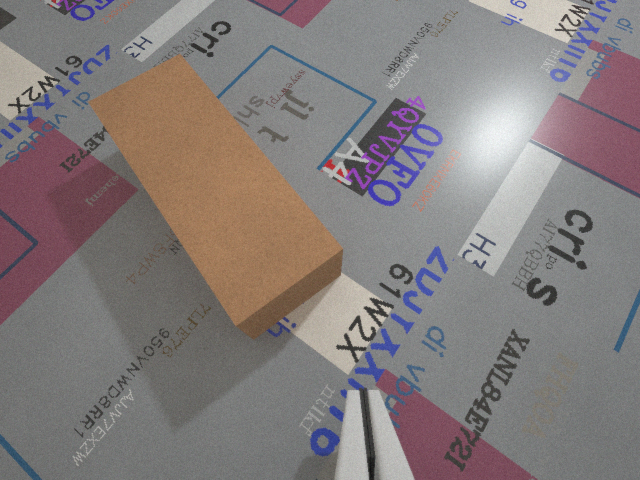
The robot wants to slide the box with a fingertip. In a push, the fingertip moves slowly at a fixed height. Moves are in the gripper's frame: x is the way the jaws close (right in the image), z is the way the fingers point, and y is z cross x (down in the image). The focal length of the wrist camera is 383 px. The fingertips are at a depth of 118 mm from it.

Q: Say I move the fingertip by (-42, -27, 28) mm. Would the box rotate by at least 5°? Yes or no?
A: Yes
